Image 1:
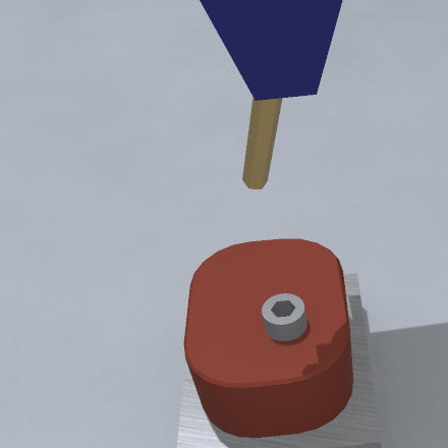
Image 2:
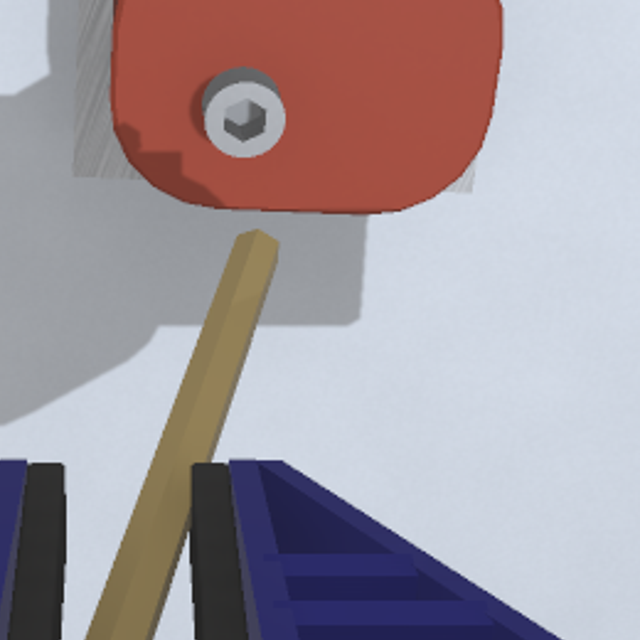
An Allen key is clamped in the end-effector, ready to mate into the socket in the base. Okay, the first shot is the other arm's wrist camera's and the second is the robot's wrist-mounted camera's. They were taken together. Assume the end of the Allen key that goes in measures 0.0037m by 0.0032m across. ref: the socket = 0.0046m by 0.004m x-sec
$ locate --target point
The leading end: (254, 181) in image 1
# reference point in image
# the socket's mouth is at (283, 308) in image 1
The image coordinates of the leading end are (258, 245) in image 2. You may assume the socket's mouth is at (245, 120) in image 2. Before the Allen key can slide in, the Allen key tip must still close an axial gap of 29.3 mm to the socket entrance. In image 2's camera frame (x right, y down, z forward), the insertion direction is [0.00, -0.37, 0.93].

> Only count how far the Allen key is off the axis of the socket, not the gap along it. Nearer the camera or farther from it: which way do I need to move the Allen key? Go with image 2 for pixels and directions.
Farther from it.

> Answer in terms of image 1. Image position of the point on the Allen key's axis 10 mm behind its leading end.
(261, 136)

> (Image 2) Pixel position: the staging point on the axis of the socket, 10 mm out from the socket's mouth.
(254, 159)

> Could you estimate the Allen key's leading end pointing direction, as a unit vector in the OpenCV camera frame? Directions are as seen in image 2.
[0.29, -0.55, 0.78]

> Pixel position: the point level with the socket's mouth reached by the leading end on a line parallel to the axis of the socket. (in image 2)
(231, 111)

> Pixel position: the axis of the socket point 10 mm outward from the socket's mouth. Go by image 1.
(276, 268)

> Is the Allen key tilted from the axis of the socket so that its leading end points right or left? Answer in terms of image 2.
right

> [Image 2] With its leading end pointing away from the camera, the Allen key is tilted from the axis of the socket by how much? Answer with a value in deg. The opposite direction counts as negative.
-9

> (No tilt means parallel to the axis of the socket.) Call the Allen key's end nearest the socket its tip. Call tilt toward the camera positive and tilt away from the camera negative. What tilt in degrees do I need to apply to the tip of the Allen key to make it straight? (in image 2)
-9°

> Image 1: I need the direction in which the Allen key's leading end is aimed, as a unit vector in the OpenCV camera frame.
[-0.24, 0.48, 0.85]

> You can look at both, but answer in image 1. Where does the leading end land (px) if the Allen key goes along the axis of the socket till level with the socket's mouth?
(278, 314)
